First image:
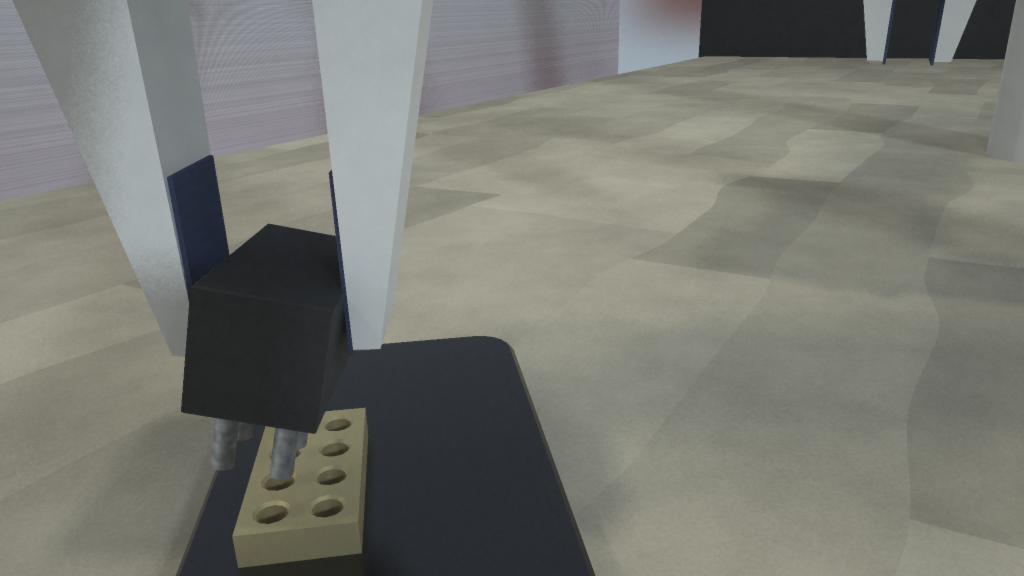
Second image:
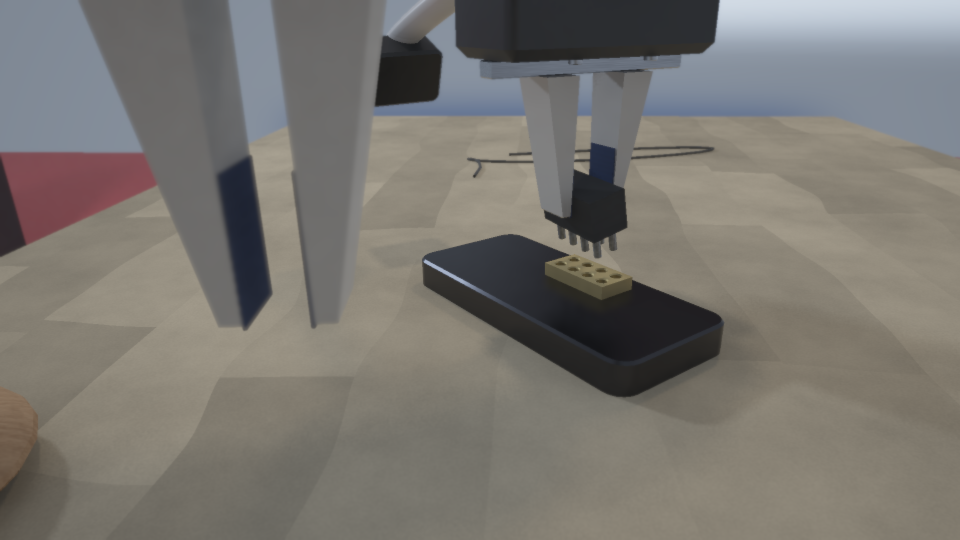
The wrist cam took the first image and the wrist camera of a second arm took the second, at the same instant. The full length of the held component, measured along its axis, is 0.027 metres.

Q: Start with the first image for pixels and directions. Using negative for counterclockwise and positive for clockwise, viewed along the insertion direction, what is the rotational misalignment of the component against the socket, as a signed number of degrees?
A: +7°
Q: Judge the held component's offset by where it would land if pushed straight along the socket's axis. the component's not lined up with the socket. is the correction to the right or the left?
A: to the right
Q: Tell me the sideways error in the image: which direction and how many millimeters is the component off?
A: Left, 4 mm
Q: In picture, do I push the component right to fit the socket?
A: Yes
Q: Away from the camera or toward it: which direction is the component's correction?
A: Away from the camera.
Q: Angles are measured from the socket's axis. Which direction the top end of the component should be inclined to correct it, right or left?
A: It should be inclined to the left.
